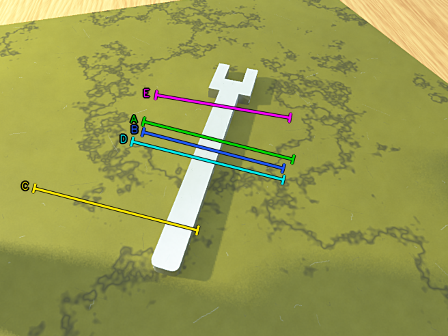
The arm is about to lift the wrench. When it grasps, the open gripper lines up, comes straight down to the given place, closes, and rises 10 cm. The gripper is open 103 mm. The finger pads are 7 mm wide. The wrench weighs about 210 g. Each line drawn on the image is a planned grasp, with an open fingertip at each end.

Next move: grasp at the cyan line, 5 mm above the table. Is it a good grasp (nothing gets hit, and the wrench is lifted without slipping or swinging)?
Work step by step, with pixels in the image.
Open fingertips: (132, 141) and (283, 179)
Way in: clear.
The fingers overlap it by 3 mm from their tips.
Width at the pads: 14 mm
Once gripped, the pads press on it head-on.
Weight: about 210 g
Center of mass: (213, 138), 21 mm horizontally from the middle of where it's gripped
The pads can hold that.
Answer: Yes.
